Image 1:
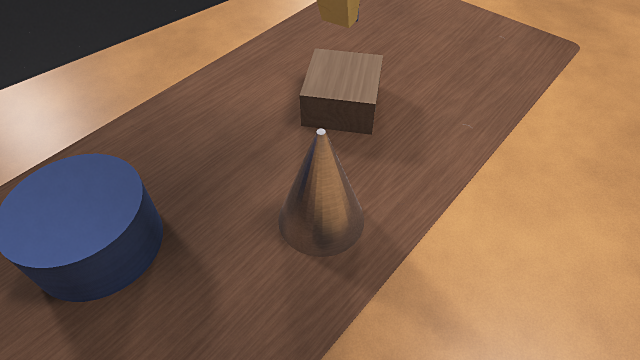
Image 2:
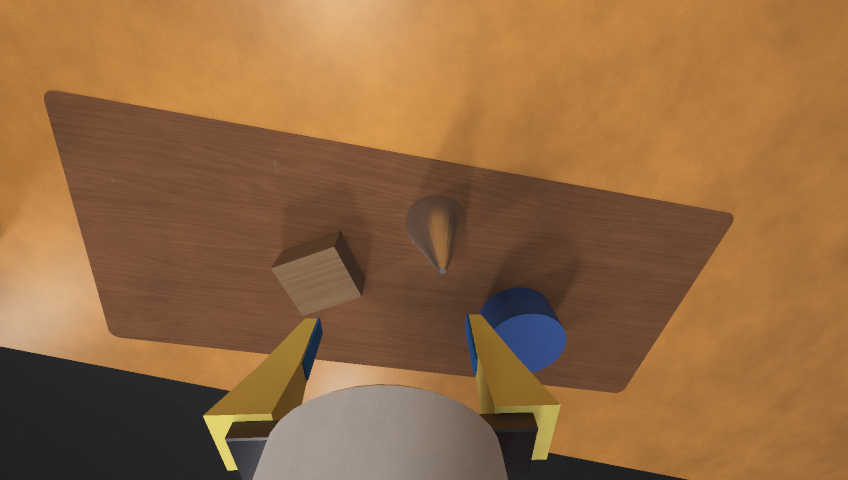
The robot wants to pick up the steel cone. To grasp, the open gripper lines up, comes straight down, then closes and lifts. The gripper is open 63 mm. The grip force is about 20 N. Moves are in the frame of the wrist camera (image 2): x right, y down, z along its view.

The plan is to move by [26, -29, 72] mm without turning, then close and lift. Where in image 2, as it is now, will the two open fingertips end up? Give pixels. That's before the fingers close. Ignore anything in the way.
[394, 252] and [492, 250]

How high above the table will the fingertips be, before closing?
49 mm

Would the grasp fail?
No

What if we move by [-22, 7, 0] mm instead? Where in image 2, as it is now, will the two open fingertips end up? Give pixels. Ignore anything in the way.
[270, 340] and [414, 336]

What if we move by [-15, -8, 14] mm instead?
[298, 300] and [431, 297]

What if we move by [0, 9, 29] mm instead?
[337, 329] and [459, 326]
